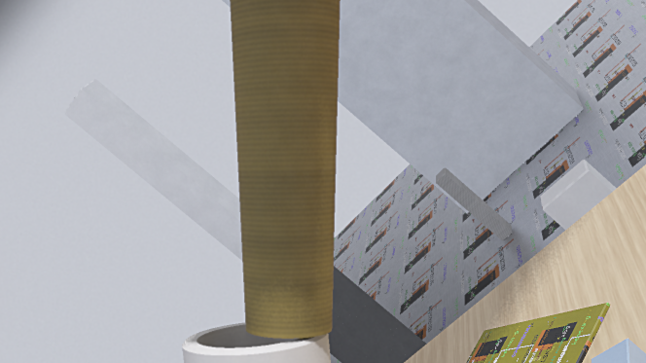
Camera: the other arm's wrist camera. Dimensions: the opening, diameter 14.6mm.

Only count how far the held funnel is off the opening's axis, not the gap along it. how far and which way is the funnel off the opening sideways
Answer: 4.3 mm right
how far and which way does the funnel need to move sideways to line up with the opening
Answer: 4.3 mm left
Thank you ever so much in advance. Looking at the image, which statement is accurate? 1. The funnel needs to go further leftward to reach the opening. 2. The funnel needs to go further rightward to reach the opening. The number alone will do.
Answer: 1
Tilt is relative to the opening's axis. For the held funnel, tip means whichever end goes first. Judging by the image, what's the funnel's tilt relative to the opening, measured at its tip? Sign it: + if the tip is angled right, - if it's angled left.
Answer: -5°
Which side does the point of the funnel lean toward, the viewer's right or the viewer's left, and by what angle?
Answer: The viewer's left, 5°
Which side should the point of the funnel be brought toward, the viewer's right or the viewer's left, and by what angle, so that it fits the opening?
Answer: The viewer's right, 5°
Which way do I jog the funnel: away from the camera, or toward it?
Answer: away
